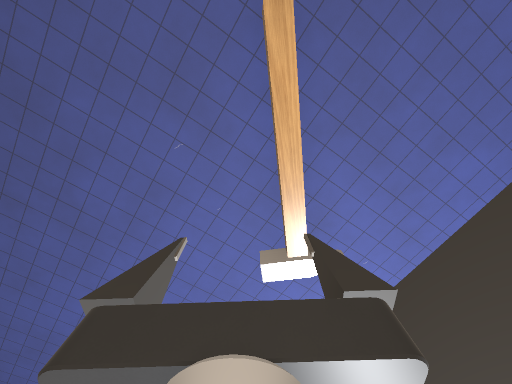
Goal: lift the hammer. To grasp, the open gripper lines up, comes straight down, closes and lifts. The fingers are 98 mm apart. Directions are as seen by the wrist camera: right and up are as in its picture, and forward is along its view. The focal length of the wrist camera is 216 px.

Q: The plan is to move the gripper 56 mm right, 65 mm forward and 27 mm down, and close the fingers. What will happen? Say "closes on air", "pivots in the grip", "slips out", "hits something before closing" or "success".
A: success

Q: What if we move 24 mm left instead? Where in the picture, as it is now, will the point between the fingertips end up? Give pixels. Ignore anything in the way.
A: (216, 237)

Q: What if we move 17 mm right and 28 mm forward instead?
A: (264, 231)

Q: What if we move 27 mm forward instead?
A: (246, 231)

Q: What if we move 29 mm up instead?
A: (245, 202)
